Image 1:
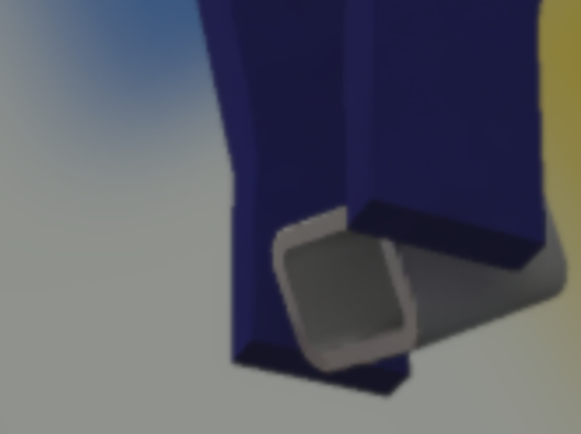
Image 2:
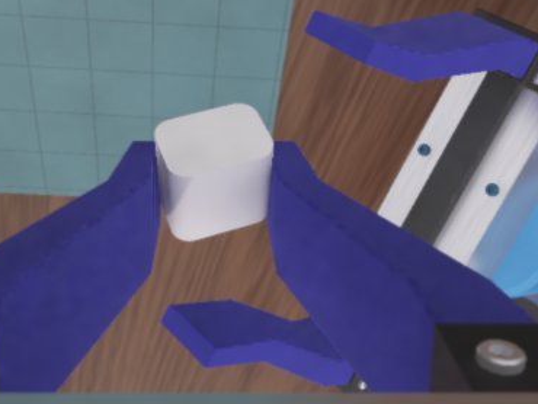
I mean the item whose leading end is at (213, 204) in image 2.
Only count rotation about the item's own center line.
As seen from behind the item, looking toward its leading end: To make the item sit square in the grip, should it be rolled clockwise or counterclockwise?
Clockwise

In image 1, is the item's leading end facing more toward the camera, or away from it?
Toward

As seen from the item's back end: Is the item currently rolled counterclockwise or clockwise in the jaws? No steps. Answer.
Counterclockwise
